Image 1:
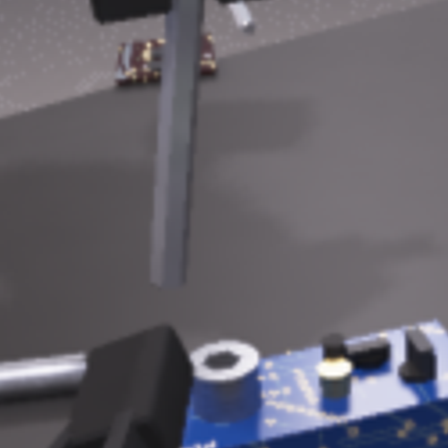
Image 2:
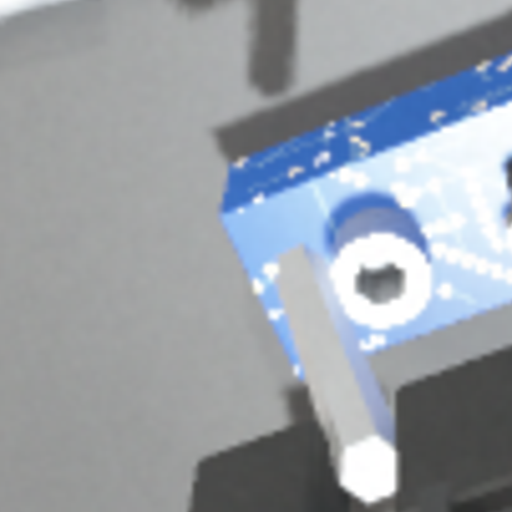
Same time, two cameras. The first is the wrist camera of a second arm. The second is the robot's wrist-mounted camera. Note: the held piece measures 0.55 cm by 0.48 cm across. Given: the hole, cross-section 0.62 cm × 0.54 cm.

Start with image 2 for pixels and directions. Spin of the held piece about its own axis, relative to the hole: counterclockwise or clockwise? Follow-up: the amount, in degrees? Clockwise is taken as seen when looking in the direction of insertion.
0°
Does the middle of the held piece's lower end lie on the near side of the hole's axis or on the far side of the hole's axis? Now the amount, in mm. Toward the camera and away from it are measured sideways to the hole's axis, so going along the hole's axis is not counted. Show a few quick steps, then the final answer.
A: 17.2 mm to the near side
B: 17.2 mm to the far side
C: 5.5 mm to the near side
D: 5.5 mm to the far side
Image 2: tip at [299, 268], hole at [380, 281]
Image 1: tip at [168, 283], hole at [221, 360]
Let g be the gap along the axis, d the offset away from image 2's camera, and s the offset to the right in image 2
s ≈ -8.5 mm
In image 2 it looks -1.2 mm out along the axis: 0.43 g + 0.9 d + 0.05 s = -1.2
In image 1 it looks 12.3 mm out along the axis: 0.86 g - 0.48 d - 0.15 s = 12.3
Solving: g = 9.7 mm, d = -5.5 mm
So: C
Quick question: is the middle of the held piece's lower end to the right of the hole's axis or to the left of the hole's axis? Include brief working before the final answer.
Tip at [299, 268], hole at [380, 281]
Gap along the axis ≈ 9.7 mm
Pushed straight in, it lands at [303, 229]
Its miss has a component of 80.4 px left
Scale that way ≈ 9.48 px/mm
Offset = 80.4 / 9.48 = 8.5 mm
So: Left
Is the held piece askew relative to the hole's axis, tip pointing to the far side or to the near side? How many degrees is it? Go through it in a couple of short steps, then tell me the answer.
Tip at [299, 268]
30 mm back along its center line: [338, 375]
If it were straight, that would be at [283, 417]
The difference has a component of 41.7 px to the near side
At about 10.41 px/mm, that's 41.7 / 10.41 = 4.0 mm
Its rear end leans asin(4.0 / 30) = 8° that way, so its tip points to the far side
So: Far side, 8°
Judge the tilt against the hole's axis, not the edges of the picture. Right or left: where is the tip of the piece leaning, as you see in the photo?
left
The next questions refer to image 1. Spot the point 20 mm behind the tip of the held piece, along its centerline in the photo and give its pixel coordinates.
[175, 154]
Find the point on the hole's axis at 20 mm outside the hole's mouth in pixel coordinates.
[205, 237]
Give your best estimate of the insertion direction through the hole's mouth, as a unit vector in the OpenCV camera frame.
[0.08, 0.92, 0.37]
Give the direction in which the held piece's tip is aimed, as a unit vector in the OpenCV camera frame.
[-0.09, 0.96, 0.27]
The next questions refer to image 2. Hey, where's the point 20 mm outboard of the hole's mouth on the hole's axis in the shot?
[380, 370]
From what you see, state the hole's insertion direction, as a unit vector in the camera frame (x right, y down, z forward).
[0.02, -0.41, 0.91]
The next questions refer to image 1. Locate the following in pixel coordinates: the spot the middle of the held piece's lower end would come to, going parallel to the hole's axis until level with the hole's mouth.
[176, 340]
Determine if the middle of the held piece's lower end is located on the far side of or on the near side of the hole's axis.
Far side
